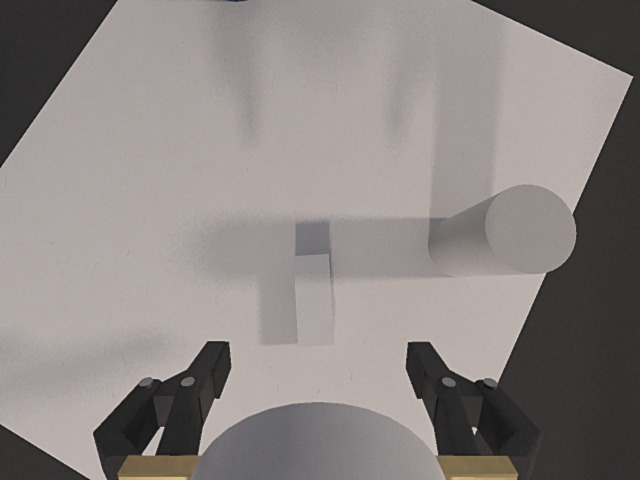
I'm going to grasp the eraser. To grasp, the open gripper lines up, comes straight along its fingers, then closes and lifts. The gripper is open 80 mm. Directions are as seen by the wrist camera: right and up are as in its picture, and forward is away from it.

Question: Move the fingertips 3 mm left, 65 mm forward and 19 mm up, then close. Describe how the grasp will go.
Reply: It's held firmly, and lifts cleanly.

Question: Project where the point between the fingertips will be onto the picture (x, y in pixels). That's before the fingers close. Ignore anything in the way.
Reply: (313, 291)

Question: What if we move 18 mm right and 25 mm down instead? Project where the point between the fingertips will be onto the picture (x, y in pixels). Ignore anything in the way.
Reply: (357, 408)

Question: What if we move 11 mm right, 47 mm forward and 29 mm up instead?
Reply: (337, 279)

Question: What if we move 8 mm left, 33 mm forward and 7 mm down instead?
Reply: (305, 346)

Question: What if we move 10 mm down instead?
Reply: (318, 376)

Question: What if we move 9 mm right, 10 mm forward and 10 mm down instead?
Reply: (337, 367)

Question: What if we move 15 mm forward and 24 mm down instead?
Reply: (318, 390)

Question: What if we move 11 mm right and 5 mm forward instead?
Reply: (342, 351)
